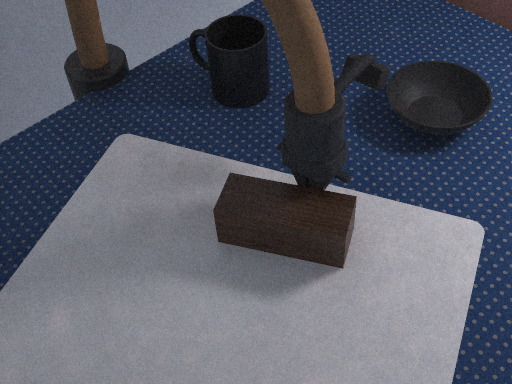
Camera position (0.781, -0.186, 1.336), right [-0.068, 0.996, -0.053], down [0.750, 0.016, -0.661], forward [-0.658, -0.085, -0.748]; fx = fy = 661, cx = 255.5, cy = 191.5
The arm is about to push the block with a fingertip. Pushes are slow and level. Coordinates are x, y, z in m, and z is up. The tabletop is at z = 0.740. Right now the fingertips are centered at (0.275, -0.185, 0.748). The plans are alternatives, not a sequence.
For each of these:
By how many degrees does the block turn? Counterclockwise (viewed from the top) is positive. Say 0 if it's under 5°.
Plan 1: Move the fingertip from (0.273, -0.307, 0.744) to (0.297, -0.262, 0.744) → 0
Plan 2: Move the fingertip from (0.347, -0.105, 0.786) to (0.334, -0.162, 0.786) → 0
